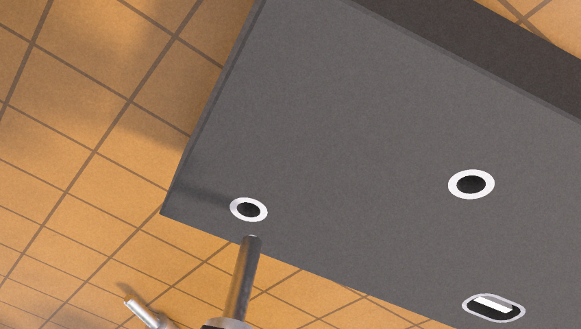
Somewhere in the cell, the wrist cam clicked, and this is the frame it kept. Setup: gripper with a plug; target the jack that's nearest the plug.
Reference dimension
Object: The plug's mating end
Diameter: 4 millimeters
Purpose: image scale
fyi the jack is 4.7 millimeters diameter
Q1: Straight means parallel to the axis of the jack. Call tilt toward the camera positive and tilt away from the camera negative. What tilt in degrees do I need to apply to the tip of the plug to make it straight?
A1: -2°
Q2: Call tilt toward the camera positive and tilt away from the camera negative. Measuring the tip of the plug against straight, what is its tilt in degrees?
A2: +2°
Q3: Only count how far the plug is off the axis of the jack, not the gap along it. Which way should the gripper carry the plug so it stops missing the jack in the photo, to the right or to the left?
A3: It should carry it to the left.
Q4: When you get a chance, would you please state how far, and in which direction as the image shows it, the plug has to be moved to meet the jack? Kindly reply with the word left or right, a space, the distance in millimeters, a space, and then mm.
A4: left 2.1 mm
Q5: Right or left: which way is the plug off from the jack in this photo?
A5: It's off to the right.
